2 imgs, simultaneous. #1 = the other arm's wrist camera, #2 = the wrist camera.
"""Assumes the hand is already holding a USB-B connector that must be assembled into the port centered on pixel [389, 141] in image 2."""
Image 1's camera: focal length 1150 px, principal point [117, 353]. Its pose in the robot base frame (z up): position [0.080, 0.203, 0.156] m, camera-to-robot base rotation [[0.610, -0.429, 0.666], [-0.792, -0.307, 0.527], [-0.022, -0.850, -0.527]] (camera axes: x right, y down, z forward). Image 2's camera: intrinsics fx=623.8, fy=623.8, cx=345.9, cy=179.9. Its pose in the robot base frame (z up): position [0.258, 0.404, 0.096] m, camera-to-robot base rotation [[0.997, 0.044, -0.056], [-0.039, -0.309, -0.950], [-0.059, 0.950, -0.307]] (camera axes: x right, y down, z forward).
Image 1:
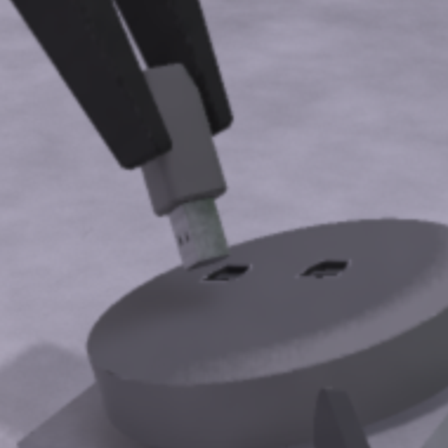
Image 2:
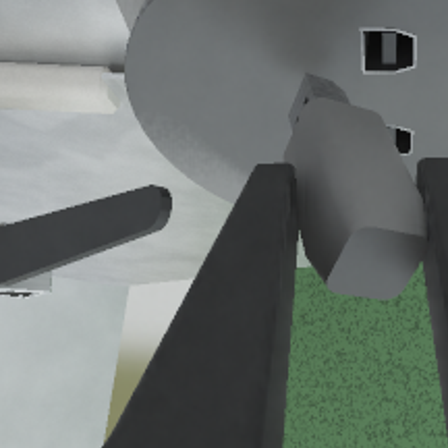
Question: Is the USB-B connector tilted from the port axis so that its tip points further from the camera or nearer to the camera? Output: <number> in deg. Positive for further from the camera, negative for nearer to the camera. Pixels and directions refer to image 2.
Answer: 18
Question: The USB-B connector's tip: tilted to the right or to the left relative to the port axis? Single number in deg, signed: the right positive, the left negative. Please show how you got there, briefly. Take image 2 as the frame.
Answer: Tip at [317, 99]
30 mm back along its center line: [360, 217]
If it were straight, that would be at [293, 263]
The difference has a component of 64.1 px to the right
At about 7.75 px/mm, that's 64.1 / 7.75 = 8.3 mm
Its tail end leans asin(8.3 / 30) = 16° that way, so its tip points to the left
=> -16
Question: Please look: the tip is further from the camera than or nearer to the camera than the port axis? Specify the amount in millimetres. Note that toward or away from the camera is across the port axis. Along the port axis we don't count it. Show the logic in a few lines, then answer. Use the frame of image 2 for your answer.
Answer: Image 2: tip at [317, 99], port at [389, 141]
Image 1: tip at [208, 262], port at [325, 268]
Let g be the gap along the axis, d the offset away from image 2's camera, and s the offset to the right in image 2
s ≈ -13.2 mm
In image 2 it looks -6.2 mm out along the axis: 0.77 g + 0.64 d + 0.05 s = -6.2
In image 1 it looks 6.4 mm out along the axis: 0.95 g - 0.2 d + 0.26 s = 6.4
Solving: g = 6.8 mm, d = -16.8 mm
=> Nearer, 16.8 mm
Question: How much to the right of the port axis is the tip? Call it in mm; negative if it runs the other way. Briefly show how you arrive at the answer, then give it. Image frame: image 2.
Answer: Tip at [317, 99], port at [389, 141]
Gap along the axis ≈ 6.8 mm
Pushed straight in, it lands at [321, 70]
Its miss has a component of 73.9 px to the left
Scale that way ≈ 5.58 px/mm
Offset = 73.9 / 5.58 = 13.2 mm
=> -13.2
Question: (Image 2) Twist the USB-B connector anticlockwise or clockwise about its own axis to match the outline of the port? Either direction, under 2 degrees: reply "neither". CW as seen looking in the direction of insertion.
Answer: Anticlockwise
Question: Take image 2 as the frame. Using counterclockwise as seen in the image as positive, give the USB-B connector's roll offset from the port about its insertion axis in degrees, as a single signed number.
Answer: -28
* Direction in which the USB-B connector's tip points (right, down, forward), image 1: [0.28, 0.96, -0.06]
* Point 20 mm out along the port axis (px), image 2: [384, 231]
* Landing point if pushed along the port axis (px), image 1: [217, 294]
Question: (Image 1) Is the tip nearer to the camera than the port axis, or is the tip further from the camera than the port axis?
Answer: Further
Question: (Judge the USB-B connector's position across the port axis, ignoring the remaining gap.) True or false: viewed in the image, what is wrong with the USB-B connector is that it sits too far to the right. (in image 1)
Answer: False
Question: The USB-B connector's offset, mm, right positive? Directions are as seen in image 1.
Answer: -21.5 mm
